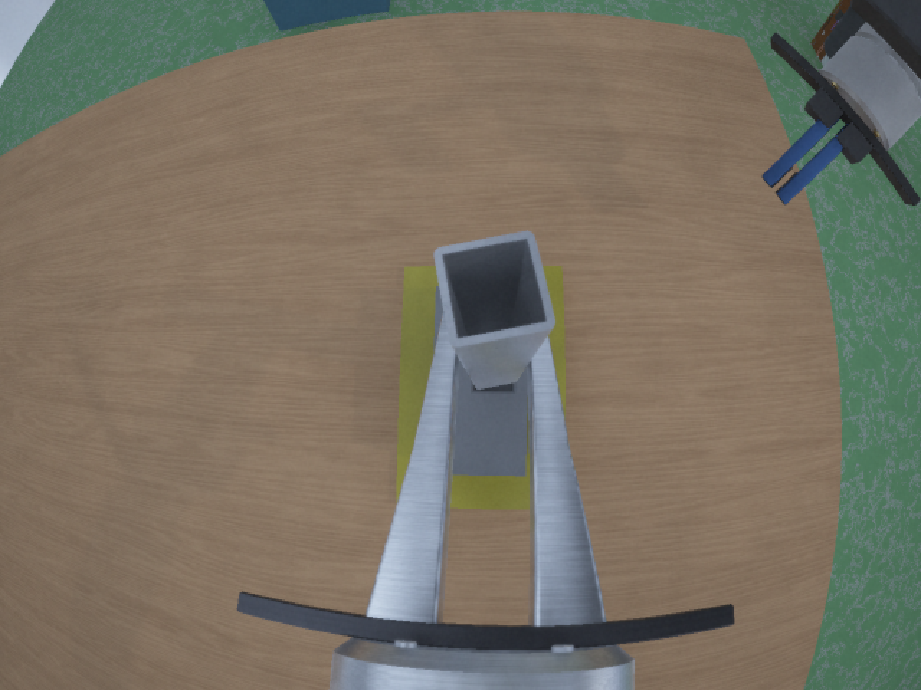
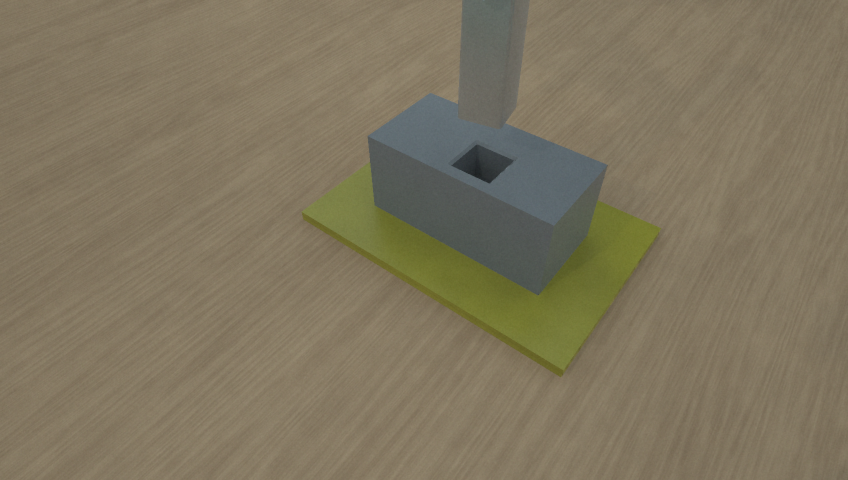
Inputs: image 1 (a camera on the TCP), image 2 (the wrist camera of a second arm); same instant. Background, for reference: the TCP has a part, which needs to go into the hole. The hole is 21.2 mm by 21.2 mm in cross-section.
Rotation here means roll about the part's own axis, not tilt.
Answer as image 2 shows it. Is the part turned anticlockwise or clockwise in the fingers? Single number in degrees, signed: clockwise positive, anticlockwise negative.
-11.4

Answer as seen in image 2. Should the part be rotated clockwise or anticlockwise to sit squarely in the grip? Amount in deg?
11.4° clockwise

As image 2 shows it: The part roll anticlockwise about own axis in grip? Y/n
Yes

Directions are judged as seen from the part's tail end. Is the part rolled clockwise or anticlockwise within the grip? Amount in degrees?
11.4° anticlockwise

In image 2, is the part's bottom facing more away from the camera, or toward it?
Away
